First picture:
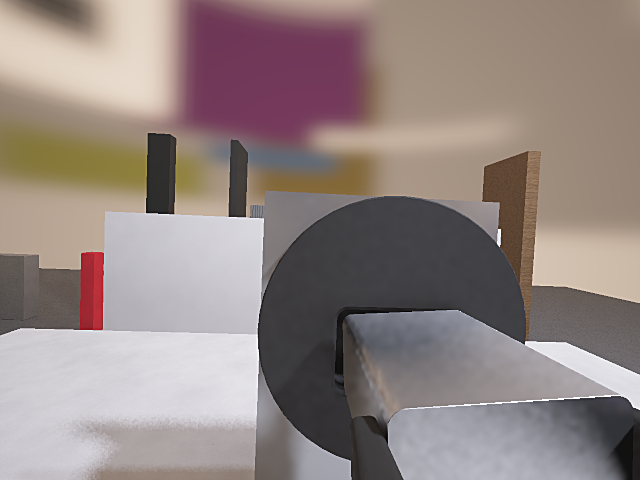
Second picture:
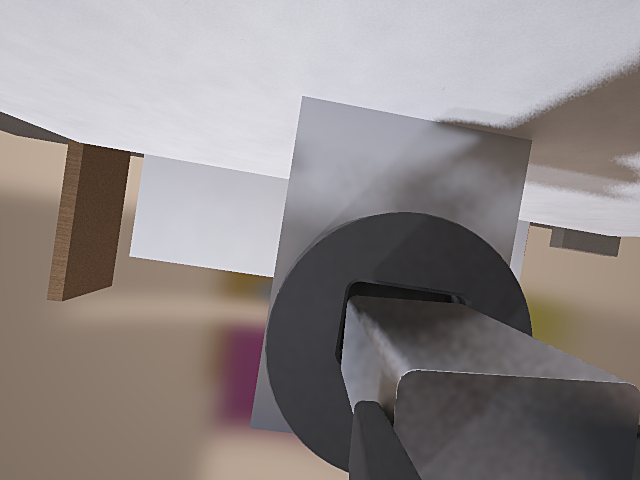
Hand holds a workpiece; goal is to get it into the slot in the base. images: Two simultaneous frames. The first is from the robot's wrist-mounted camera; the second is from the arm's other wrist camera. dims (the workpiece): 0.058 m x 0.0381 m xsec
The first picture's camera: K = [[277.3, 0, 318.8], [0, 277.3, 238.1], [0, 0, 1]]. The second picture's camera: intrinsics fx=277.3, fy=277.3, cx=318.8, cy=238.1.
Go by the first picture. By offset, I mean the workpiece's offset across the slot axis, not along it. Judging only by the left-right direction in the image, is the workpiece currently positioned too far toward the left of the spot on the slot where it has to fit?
No
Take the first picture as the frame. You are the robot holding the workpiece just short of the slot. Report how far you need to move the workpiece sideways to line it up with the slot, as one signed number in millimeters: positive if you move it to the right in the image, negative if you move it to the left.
-1.5 mm
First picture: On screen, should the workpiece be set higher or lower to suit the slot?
lower
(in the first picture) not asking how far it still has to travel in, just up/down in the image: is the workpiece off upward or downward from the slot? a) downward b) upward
b
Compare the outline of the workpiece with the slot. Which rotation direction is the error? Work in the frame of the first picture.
Counterclockwise
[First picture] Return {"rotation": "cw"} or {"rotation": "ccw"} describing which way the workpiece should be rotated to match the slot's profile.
{"rotation": "cw"}
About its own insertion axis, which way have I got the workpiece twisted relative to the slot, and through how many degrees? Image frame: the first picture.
Counterclockwise, through 4 degrees.
